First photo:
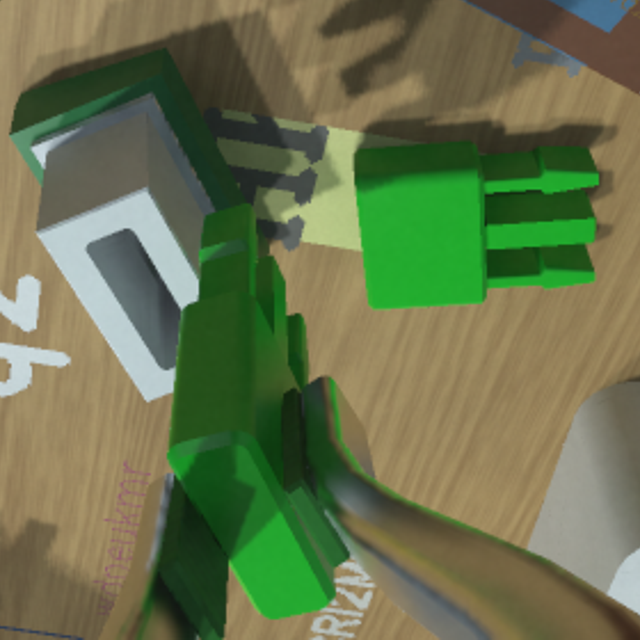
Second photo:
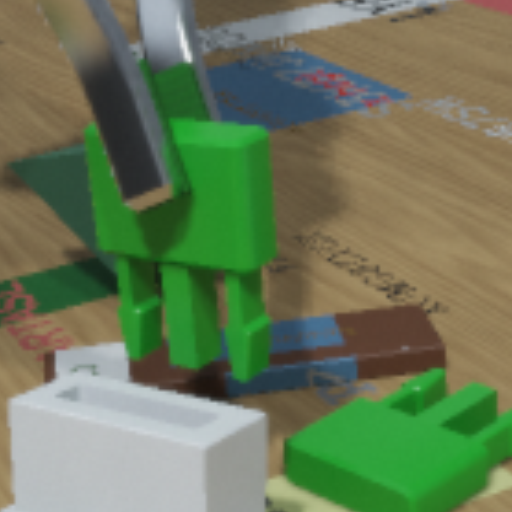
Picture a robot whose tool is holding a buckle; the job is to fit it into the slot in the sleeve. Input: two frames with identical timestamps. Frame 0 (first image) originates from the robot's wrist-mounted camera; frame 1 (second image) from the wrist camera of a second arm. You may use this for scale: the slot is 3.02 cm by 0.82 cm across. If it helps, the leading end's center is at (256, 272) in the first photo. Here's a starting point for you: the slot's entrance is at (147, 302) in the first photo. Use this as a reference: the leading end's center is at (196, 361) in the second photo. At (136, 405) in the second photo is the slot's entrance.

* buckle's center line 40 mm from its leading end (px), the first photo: (255, 515)
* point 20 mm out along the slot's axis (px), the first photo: (149, 405)
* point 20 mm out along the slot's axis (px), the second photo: (133, 291)
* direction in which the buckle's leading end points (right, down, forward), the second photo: [0.08, 0.89, 0.44]
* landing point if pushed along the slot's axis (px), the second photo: (197, 376)
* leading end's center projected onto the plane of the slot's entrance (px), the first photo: (254, 259)

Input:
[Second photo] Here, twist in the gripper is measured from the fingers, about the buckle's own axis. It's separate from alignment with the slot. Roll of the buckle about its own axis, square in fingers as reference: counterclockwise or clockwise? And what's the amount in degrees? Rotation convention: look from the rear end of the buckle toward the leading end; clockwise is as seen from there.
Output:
clockwise, 10°

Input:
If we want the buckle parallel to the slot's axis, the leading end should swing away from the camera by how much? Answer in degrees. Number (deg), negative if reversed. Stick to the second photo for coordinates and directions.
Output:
-5

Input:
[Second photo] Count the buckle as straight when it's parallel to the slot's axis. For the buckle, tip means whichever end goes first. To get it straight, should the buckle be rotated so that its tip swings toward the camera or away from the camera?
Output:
Toward the camera

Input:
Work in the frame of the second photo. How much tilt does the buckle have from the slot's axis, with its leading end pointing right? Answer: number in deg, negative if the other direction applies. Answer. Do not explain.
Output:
5

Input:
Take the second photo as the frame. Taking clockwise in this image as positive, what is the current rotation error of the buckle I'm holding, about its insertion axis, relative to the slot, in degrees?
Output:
+2°

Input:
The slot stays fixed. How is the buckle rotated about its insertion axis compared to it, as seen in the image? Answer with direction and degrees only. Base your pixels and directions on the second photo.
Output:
clockwise 2 degrees

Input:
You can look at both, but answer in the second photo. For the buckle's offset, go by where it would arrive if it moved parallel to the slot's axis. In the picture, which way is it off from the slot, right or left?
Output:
right

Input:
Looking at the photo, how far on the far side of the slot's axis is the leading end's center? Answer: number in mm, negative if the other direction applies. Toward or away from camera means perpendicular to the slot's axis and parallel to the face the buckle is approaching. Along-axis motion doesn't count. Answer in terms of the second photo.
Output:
15
